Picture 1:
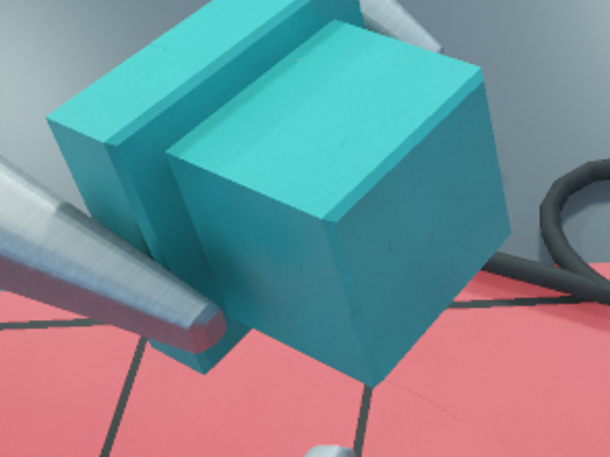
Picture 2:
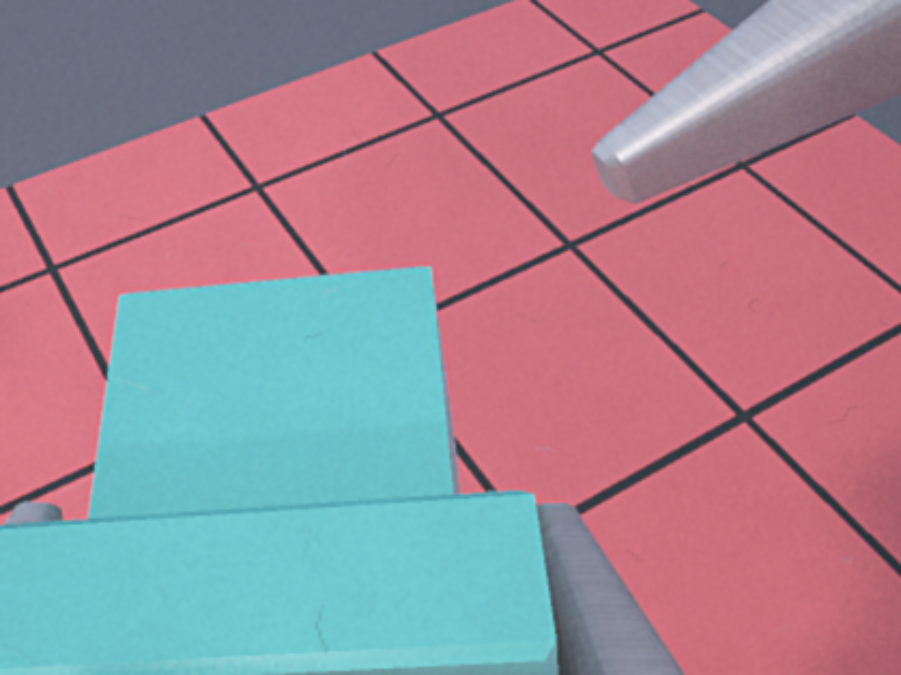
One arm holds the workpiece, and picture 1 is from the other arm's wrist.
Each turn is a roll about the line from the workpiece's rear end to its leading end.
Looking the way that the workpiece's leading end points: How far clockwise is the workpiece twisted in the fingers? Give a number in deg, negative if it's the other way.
-8

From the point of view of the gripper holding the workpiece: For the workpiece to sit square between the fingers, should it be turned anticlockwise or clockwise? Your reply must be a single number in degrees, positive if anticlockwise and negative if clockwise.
-8

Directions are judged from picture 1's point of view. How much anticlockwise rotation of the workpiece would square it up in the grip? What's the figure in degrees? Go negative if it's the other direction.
8
